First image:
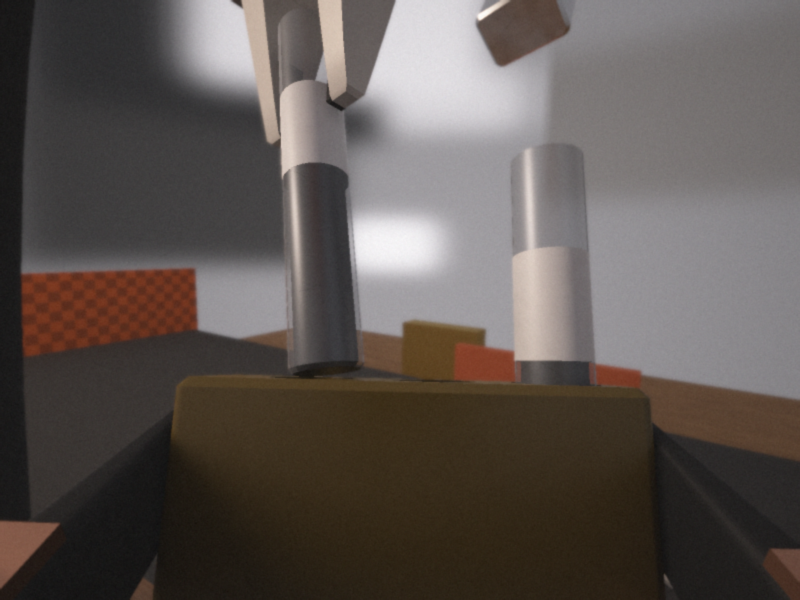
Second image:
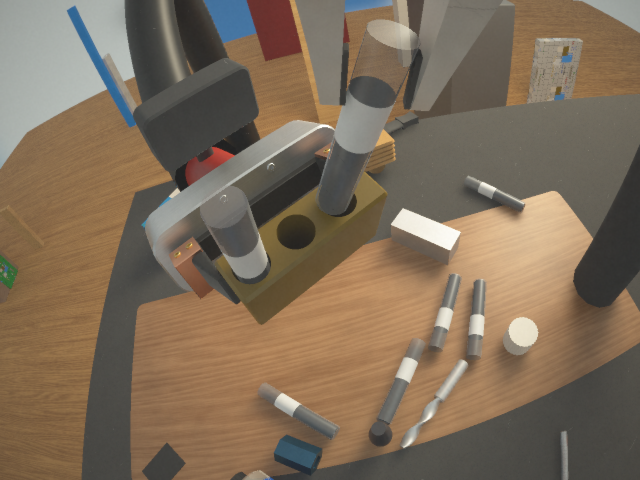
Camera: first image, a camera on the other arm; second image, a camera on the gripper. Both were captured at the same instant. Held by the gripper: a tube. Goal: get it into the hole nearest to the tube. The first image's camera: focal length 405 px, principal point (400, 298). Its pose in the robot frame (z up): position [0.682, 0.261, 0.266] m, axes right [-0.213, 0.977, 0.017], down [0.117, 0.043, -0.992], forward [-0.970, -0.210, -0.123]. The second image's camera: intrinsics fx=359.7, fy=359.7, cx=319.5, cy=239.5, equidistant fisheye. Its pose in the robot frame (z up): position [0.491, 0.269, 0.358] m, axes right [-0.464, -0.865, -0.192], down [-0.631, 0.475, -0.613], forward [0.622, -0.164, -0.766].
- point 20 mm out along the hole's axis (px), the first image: (318, 285)
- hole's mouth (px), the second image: (338, 200)
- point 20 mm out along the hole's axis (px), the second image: (339, 175)
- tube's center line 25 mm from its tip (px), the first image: (321, 260)
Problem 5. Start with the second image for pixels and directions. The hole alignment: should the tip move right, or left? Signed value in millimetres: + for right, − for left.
2.9
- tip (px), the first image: (327, 371)
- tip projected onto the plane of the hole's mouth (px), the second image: (331, 203)
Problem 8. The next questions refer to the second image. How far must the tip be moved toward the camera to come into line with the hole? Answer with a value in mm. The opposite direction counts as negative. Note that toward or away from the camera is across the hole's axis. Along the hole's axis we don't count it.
-1.5
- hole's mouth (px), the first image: (313, 377)
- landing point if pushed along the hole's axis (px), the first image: (326, 378)
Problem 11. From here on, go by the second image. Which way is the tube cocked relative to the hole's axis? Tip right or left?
left
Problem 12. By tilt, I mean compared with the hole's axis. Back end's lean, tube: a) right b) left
a
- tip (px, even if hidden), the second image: (331, 201)
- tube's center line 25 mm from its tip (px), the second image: (343, 169)
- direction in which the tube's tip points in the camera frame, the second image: [-0.17, 0.43, 0.89]
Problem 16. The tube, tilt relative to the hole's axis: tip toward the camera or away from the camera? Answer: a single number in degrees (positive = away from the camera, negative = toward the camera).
-1
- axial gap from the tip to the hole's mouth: 1.4 mm
